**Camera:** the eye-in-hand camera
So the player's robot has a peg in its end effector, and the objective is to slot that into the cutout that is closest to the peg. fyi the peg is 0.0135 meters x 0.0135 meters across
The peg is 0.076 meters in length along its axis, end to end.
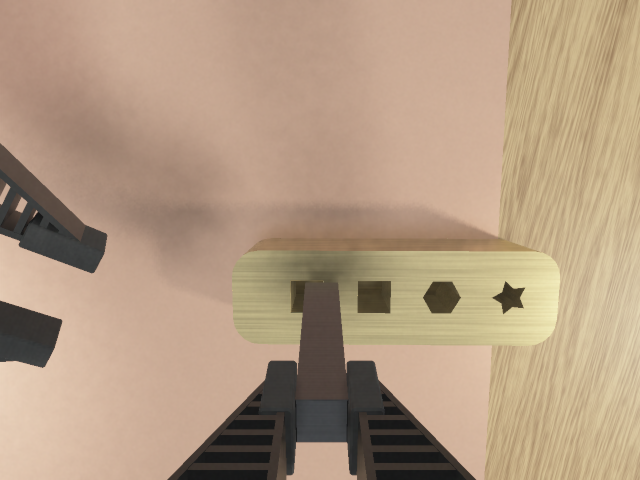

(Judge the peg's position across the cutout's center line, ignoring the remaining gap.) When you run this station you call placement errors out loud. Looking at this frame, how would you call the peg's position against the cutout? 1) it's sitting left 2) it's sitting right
2
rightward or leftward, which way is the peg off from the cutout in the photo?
rightward
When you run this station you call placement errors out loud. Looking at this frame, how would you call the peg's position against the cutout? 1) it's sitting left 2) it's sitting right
2
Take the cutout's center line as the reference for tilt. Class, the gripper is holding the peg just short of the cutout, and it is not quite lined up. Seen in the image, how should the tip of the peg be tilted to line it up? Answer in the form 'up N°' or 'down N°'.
down 10°
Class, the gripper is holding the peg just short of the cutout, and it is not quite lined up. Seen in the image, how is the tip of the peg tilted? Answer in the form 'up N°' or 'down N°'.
up 10°
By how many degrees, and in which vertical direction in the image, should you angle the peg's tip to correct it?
10° down
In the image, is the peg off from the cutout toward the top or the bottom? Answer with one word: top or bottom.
top
